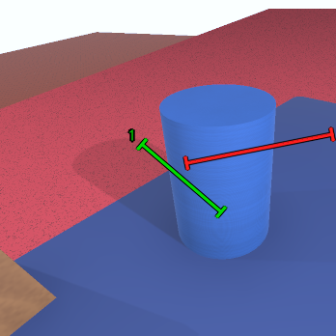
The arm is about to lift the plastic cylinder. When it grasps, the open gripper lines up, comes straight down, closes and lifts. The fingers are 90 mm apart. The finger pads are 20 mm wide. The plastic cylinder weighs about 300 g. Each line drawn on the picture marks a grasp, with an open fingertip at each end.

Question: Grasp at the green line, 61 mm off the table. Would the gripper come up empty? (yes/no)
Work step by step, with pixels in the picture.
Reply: Open fingertips: (142, 144) and (221, 212)
Way in: clear.
The fingers overlap it by 34 mm from their tips.
They meet a corner or a slope.
That's too steep for friction to hold.
Answer: yes
